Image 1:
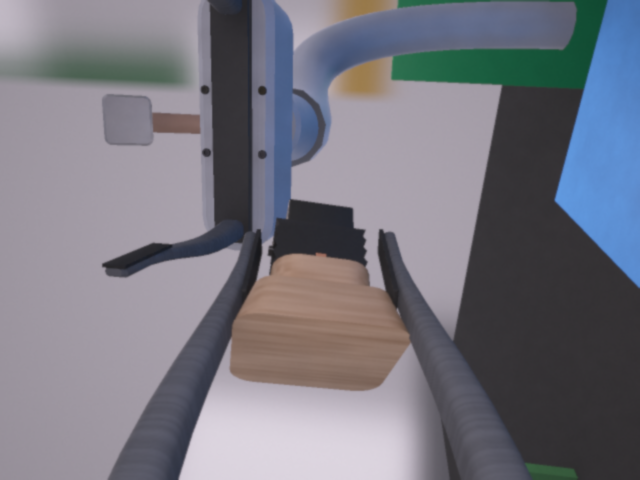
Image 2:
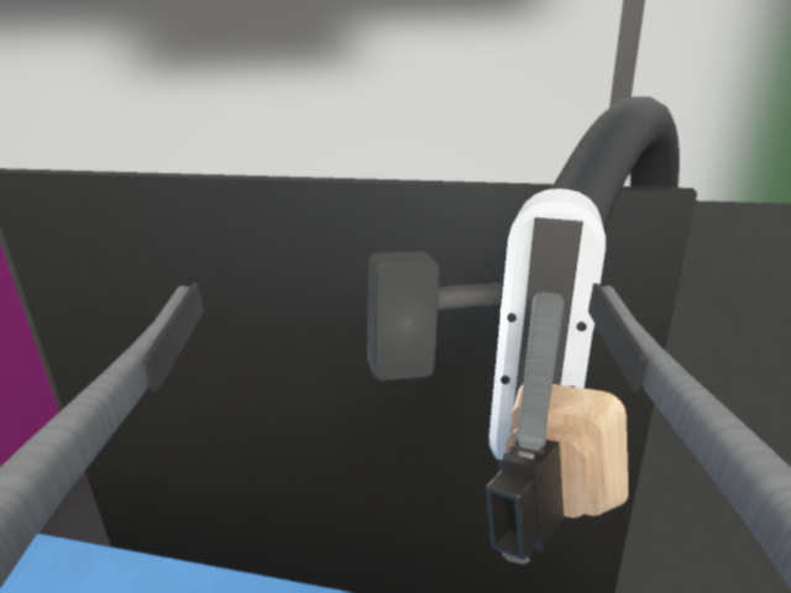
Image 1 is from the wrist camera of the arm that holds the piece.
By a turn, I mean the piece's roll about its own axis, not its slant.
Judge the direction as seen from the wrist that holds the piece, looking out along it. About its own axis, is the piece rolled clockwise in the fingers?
yes

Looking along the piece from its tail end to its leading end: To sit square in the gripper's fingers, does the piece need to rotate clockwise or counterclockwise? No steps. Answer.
counterclockwise

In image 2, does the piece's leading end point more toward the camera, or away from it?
toward
